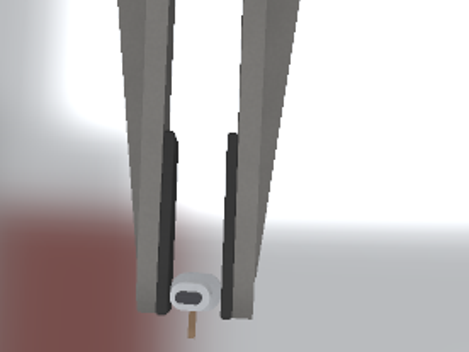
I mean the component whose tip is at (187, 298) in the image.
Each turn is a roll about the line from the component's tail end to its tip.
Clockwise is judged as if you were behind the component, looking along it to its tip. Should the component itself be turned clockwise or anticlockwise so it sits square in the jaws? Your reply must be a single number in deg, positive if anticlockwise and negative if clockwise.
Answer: -1
